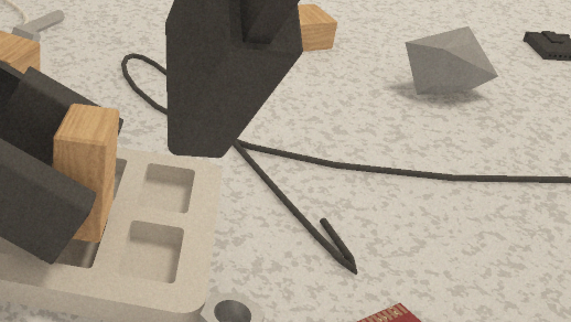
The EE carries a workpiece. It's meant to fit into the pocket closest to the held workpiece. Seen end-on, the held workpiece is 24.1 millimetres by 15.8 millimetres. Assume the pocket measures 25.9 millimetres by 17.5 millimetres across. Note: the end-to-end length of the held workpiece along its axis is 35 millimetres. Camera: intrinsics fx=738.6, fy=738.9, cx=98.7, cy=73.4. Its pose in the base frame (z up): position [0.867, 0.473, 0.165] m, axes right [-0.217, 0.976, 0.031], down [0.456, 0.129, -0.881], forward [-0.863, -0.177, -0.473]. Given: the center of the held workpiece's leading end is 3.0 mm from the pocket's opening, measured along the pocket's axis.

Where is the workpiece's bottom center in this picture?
(82, 219)
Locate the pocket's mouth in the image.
(73, 236)
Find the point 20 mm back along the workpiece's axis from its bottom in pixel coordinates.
(85, 165)
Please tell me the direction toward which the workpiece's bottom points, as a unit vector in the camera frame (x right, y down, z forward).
[-0.06, 0.92, 0.39]
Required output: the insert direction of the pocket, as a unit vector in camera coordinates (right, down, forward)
[-0.03, 0.88, 0.47]
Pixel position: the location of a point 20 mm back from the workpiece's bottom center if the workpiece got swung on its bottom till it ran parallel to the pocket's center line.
(83, 168)
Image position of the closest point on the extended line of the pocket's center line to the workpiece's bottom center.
(74, 229)
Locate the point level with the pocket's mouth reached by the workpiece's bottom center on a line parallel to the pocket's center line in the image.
(82, 226)
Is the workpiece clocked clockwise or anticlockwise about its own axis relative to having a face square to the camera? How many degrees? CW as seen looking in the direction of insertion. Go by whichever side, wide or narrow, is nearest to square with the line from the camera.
10.2 degrees clockwise
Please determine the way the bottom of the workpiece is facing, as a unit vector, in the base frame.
[0.09, -0.01, -1.00]
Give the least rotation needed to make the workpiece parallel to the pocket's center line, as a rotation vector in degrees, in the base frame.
[0, 5, 0]
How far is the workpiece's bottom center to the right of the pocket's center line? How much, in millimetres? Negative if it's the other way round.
2.6
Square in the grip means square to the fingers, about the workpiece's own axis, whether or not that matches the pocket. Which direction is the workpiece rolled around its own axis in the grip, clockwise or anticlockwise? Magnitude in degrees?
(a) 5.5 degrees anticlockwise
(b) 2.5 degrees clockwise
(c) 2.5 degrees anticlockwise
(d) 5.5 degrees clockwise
c
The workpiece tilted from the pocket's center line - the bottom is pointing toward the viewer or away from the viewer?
toward
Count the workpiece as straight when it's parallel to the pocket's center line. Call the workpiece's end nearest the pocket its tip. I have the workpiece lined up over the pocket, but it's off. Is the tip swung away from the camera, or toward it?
Toward the camera.
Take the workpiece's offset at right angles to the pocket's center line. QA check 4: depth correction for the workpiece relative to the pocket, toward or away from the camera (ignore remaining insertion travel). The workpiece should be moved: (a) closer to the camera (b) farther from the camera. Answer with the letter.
a
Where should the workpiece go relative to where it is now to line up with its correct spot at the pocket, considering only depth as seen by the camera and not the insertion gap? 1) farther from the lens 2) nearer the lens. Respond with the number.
2
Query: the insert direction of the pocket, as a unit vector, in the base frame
[0.00, 0.00, -1.00]
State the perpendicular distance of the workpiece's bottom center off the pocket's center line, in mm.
5.6
